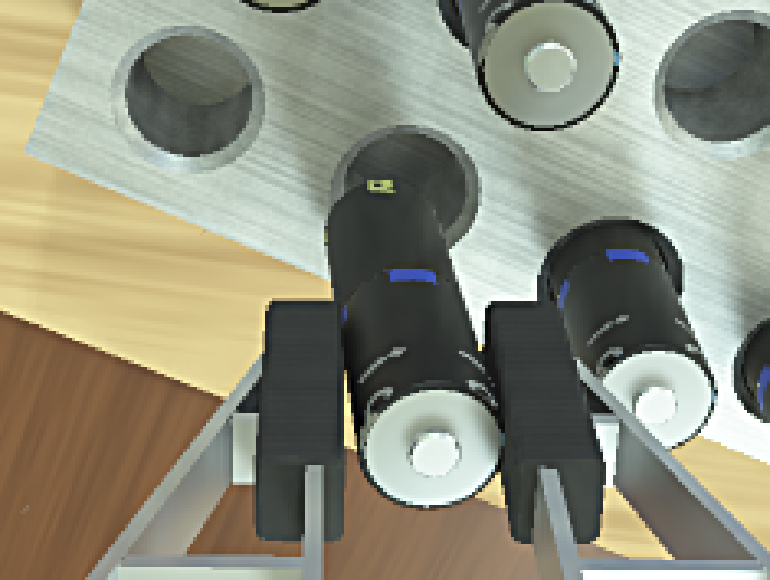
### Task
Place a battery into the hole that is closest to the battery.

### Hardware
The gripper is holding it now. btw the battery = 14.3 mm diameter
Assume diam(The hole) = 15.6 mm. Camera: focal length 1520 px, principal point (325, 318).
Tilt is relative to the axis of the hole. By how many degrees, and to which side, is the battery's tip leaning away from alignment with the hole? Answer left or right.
3.9 degrees, left
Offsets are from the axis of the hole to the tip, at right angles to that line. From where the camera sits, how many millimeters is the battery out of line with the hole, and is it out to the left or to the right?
3 mm, to the left
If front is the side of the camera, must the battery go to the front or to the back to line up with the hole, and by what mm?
To the front, 3 mm.
